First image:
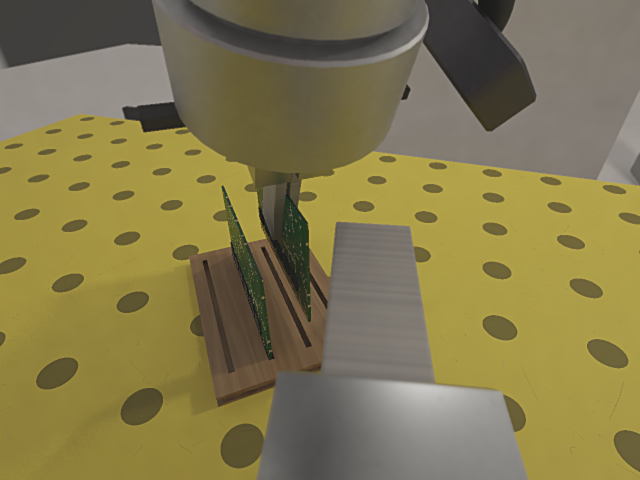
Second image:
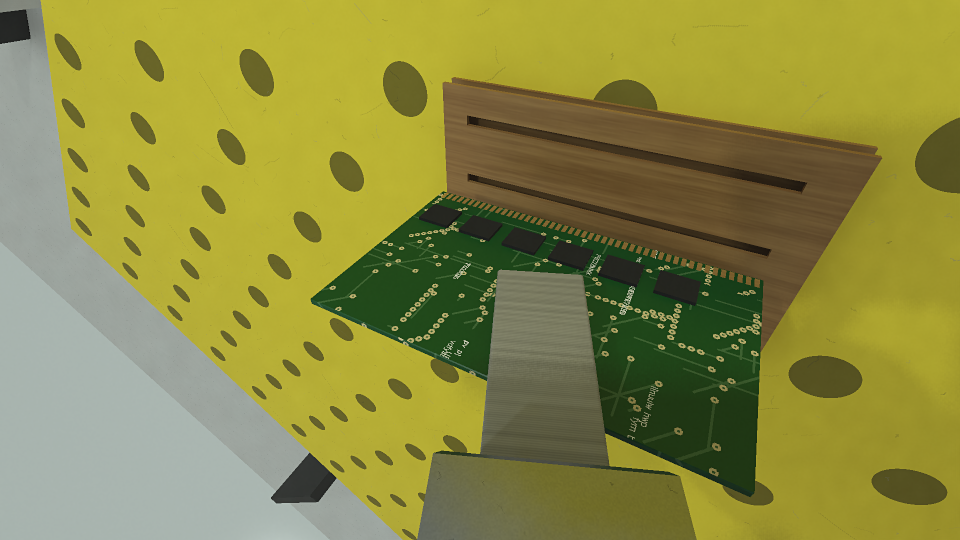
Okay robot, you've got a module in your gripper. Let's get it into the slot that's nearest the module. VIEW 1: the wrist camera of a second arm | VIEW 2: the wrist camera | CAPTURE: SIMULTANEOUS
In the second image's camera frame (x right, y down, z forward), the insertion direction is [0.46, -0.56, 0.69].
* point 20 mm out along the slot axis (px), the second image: (581, 242)
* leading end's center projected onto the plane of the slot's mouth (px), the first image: (283, 287)
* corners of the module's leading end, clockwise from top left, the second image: (449, 192), (752, 277), (750, 281), (449, 196)
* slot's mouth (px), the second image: (600, 211)
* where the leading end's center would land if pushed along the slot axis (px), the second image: (597, 206)
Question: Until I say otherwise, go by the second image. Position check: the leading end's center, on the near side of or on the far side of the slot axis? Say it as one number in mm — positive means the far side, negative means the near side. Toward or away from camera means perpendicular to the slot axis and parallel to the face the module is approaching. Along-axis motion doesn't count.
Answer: -1.1
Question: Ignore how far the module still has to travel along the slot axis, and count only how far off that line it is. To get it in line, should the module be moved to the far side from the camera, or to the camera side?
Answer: To the far side from the camera, 1.1 mm.
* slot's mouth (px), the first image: (282, 288)
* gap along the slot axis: 16.7 mm
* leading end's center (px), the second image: (581, 231)
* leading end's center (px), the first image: (282, 267)
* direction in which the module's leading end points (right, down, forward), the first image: [0.00, 0.82, 0.58]
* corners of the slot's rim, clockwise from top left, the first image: (260, 247), (264, 246), (311, 344), (305, 346)
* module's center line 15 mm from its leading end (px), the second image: (565, 258)
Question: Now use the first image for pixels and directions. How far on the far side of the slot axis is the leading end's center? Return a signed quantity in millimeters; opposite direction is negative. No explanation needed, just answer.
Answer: 1.6
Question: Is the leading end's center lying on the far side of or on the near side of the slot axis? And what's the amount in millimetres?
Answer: 1.6 mm to the far side
